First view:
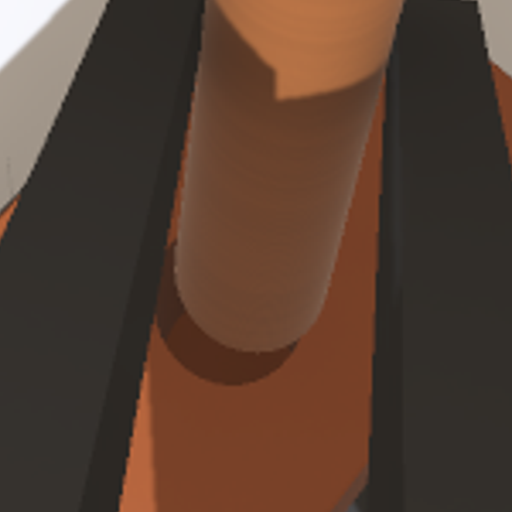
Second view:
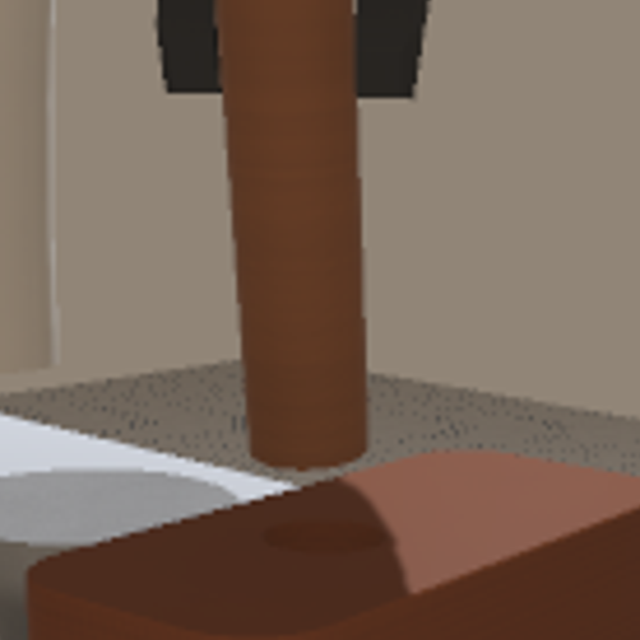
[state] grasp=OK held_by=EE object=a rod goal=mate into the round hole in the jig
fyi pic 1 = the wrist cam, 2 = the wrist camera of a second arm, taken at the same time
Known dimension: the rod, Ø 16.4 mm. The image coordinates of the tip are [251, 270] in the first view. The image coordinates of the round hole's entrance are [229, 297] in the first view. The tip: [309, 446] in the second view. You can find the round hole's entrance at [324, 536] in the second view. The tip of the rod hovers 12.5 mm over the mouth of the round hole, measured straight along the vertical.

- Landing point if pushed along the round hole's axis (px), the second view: [308, 536]
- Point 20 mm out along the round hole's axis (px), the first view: [230, 253]
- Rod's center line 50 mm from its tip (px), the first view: [297, 26]

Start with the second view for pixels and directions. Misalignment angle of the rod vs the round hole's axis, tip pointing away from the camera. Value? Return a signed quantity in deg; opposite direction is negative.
+10

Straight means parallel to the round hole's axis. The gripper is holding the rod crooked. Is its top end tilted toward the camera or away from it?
toward
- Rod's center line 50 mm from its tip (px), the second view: [287, 52]

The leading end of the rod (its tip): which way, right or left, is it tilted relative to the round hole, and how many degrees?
Right, 3°
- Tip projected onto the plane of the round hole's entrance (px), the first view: [249, 297]
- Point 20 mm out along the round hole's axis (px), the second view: [325, 390]
